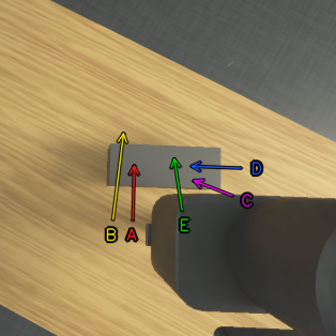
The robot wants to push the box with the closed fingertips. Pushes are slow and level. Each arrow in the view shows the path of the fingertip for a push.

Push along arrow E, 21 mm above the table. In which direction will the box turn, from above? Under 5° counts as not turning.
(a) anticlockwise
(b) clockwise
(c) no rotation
a
